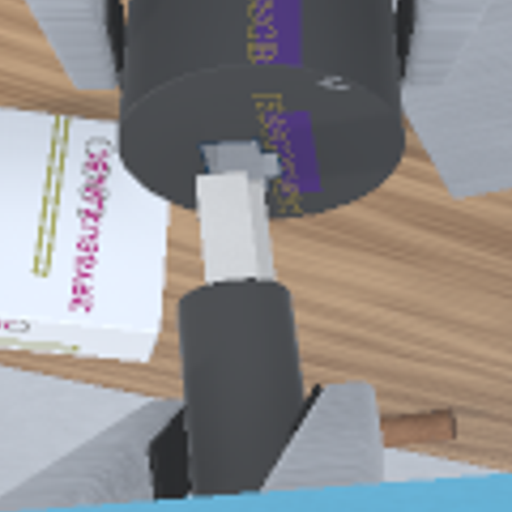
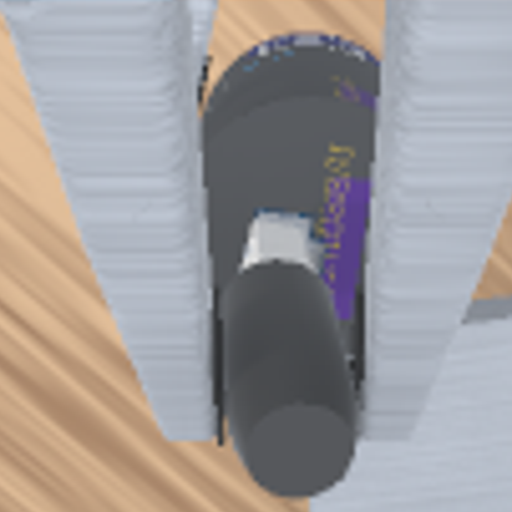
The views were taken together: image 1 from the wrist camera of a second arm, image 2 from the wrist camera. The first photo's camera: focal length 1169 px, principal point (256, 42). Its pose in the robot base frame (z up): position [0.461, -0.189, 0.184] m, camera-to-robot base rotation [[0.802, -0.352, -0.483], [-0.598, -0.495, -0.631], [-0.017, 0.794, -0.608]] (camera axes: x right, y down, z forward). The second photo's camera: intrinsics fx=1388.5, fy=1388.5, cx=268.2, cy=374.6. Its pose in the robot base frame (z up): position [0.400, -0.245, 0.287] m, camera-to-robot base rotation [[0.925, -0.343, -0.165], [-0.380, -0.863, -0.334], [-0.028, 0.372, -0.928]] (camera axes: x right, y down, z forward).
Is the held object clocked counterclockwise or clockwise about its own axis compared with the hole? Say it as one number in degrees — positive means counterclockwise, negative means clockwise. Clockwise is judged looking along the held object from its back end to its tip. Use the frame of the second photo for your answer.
-7
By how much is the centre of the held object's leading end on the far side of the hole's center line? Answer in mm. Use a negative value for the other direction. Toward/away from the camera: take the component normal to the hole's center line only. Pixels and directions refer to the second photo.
-0.6
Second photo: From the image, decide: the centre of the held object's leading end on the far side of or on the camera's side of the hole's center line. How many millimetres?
0.6 mm to the camera's side
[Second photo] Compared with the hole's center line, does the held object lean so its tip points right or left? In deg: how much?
5° left
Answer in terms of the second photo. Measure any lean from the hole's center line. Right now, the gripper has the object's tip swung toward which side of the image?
Left
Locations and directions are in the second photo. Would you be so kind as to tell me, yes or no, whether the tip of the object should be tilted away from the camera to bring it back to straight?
Yes
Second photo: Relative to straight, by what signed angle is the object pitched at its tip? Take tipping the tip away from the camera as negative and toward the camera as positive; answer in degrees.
+8°
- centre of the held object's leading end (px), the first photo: (221, 190)
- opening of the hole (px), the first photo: (235, 167)
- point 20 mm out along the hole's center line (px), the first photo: (233, 303)
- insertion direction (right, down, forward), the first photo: [0.00, -0.79, 0.61]
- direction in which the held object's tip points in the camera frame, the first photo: [-0.12, -0.85, 0.51]
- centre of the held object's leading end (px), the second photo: (267, 260)
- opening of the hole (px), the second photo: (280, 257)
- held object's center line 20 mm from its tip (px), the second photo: (278, 329)
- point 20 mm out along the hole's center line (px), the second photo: (279, 303)
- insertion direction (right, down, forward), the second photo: [0.01, -0.37, 0.93]
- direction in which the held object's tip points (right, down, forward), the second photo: [-0.07, -0.50, 0.86]
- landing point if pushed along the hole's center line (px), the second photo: (267, 252)
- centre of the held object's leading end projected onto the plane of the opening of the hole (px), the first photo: (222, 166)
